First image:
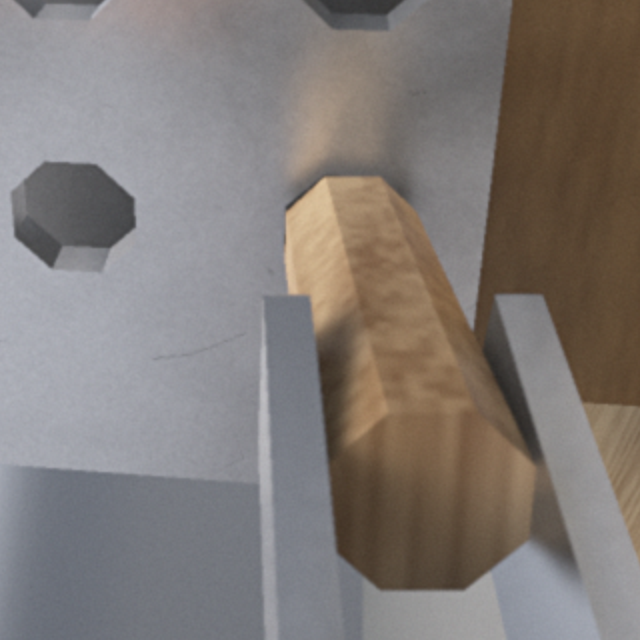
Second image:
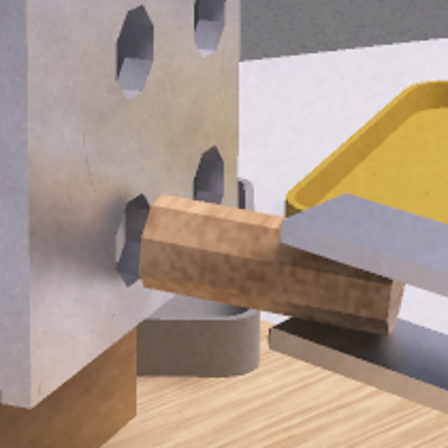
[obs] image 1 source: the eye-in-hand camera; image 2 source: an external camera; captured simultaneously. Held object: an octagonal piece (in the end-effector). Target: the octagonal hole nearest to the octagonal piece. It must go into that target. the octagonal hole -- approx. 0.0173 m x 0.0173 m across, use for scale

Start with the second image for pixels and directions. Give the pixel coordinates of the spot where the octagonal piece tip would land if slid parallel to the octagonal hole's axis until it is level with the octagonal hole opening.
(137, 238)

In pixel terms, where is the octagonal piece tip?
(153, 240)

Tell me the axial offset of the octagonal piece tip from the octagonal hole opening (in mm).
3.2 mm

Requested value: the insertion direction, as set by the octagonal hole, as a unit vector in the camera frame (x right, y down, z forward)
[-0.91, -0.09, 0.41]

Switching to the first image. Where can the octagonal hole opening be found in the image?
(349, 232)

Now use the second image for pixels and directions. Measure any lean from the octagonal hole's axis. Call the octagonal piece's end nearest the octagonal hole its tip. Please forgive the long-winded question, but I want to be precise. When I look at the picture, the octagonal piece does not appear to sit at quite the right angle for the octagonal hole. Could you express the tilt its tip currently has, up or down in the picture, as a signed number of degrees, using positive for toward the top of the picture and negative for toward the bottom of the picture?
+2.6°

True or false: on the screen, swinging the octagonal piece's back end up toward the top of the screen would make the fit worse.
False

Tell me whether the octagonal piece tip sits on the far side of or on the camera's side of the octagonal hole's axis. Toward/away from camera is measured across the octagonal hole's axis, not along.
far side

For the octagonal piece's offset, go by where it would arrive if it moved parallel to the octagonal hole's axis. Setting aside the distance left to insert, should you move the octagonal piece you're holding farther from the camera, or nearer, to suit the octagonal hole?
Nearer

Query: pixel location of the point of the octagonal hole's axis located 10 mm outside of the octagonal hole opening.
(182, 247)

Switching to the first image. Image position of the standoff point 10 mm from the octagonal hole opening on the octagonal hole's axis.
(351, 276)

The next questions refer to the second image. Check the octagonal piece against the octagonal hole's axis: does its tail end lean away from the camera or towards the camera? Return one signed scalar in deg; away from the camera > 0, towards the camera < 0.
8.2

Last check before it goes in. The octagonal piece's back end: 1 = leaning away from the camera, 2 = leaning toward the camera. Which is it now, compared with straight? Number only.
1

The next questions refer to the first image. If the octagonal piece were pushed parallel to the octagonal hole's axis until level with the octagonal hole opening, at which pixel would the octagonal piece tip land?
(349, 224)

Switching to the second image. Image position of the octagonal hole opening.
(135, 240)

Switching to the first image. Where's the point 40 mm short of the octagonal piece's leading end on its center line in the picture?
(408, 436)

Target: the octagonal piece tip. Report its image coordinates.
(350, 237)
